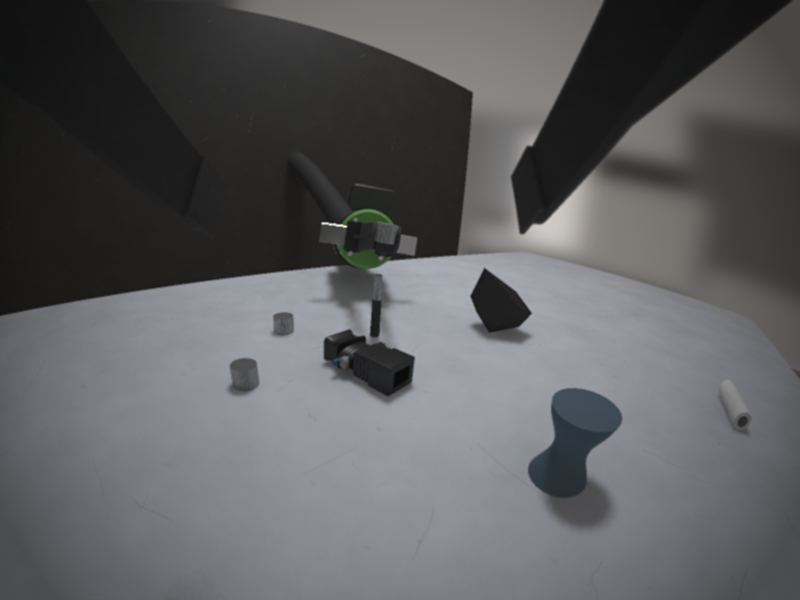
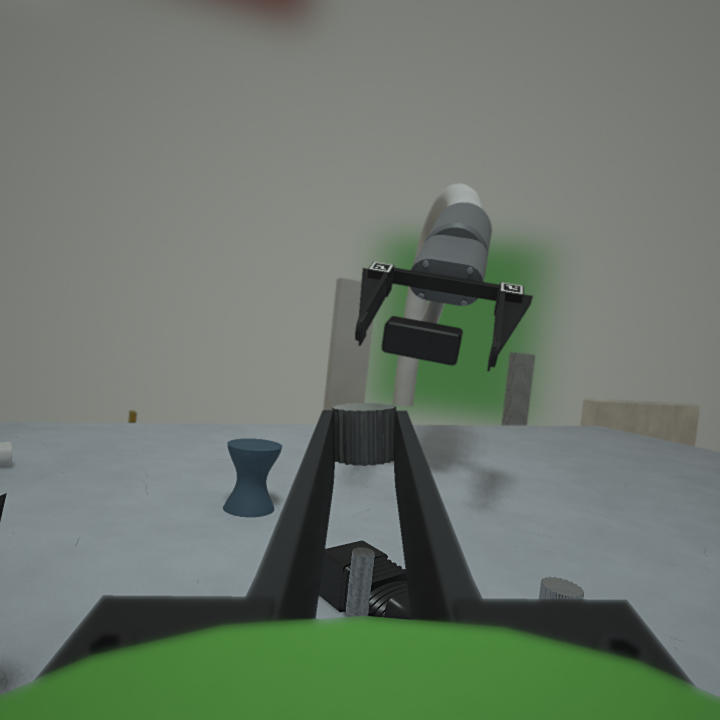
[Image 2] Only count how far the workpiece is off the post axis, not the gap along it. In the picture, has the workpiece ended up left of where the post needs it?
Yes
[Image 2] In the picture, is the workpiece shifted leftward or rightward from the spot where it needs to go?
It's shifted leftward.
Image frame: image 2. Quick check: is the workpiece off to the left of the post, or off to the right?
It's off to the left.
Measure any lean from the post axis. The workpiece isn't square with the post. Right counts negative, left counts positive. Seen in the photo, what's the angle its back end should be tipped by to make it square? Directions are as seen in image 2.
-7°
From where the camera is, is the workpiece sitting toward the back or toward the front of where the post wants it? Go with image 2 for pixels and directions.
front
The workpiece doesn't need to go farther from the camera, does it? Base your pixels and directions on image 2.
Yes, it does.
